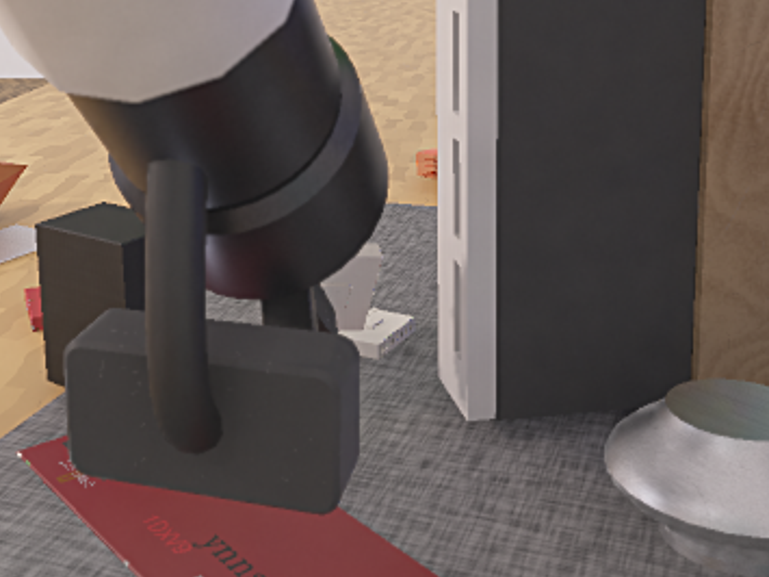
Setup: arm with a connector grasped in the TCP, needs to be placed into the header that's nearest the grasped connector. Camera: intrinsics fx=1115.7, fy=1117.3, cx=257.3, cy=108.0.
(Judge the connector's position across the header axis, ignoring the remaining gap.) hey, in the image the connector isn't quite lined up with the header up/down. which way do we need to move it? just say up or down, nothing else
down
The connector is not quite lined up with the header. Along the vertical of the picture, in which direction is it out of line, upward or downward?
Upward
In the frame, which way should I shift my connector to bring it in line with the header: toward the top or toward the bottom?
bottom
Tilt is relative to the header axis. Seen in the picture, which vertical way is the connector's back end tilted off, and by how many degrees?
Up, 5°
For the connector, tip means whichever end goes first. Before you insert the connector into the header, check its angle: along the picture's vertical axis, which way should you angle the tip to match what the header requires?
Up
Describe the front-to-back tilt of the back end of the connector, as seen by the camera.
Leaning toward the camera
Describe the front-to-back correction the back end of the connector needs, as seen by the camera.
Leaning away from the camera
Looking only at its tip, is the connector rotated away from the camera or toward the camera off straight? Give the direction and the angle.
Away from the camera, 7°
